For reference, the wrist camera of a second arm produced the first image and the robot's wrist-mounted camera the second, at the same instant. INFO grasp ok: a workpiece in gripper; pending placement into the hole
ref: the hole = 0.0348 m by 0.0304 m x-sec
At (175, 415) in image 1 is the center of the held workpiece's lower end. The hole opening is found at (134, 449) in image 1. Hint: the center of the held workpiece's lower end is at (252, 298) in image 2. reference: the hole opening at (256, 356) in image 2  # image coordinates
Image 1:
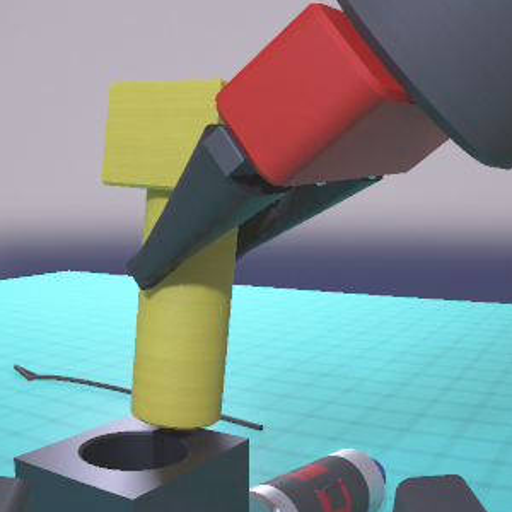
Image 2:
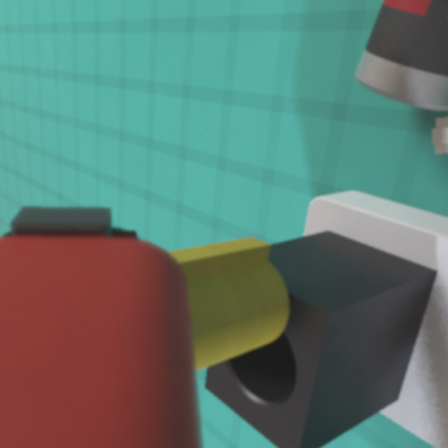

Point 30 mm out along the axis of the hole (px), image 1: (131, 347)
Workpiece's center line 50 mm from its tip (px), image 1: (188, 253)
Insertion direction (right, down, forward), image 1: [0.01, 1.00, 0.06]
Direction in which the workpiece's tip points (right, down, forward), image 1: [-0.09, 1.00, 0.04]
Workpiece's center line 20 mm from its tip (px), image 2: (204, 312)
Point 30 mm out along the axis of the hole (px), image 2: (182, 387)
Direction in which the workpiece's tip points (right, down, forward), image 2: [0.76, -0.16, 0.63]
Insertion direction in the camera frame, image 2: [0.81, -0.20, 0.56]
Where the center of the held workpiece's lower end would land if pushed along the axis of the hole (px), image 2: (262, 295)
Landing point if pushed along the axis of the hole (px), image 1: (175, 428)
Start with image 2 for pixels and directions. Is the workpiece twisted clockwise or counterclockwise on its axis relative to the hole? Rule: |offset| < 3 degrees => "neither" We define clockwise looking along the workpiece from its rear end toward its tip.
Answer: neither
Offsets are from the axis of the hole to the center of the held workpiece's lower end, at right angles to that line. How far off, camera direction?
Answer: 12.9 mm too close to the camera.
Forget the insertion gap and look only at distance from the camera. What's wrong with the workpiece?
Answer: Too close to the camera.
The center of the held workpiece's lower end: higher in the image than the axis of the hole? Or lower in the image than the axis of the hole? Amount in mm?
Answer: Higher, 17.1 mm
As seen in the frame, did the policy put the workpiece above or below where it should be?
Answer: Above
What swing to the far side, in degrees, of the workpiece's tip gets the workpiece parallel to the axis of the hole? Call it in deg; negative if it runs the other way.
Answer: -5
